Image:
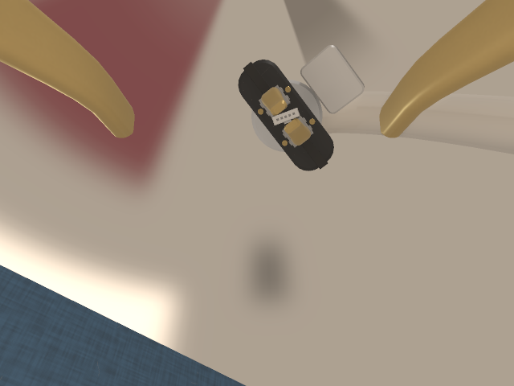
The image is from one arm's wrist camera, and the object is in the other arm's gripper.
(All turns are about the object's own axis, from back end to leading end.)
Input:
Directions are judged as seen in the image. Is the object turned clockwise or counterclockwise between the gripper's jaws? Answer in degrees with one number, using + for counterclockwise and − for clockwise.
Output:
-18
